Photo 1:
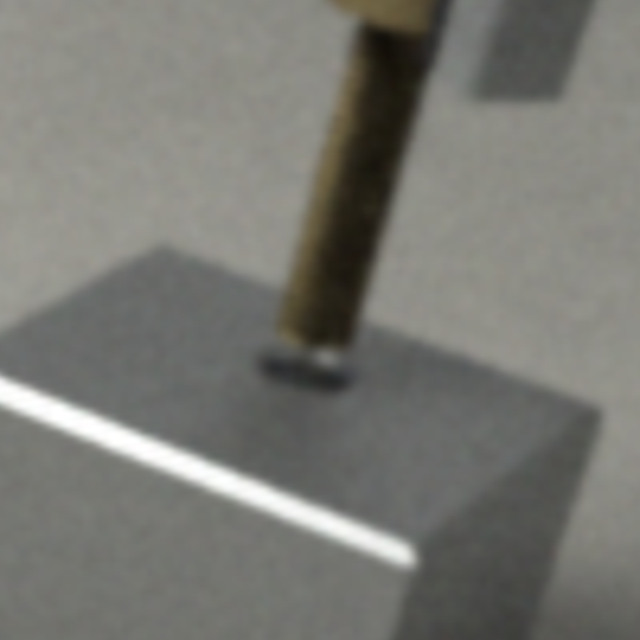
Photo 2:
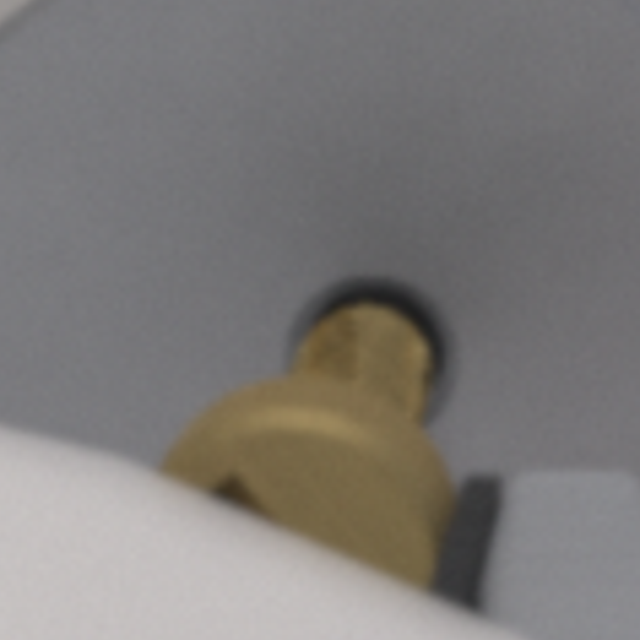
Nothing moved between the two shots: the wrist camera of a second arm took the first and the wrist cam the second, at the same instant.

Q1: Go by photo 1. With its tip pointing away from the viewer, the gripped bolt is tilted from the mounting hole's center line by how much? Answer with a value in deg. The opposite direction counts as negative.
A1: 0
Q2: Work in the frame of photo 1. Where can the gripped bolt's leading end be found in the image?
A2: [314, 336]
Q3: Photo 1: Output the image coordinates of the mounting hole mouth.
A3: [306, 369]
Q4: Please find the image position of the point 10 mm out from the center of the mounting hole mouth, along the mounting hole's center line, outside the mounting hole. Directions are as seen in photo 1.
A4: [332, 274]
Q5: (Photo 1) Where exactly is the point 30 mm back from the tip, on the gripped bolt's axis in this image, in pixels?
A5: [396, 37]
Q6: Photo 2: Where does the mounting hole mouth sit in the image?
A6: [371, 360]
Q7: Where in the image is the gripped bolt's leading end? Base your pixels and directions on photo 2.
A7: [365, 372]
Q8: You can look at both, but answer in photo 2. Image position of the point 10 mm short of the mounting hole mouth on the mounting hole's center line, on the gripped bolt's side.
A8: [354, 401]
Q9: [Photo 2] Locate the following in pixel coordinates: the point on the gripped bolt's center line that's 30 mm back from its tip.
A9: [311, 510]
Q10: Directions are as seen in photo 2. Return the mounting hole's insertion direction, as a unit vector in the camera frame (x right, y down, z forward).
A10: [0.00, -0.20, 0.98]
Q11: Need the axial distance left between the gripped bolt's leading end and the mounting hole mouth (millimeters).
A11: 3.5 mm
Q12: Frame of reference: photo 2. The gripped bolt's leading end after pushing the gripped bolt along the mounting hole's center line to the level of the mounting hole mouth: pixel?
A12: [371, 358]
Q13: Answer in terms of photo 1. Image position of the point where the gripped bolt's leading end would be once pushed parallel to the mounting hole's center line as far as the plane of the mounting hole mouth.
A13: [304, 369]
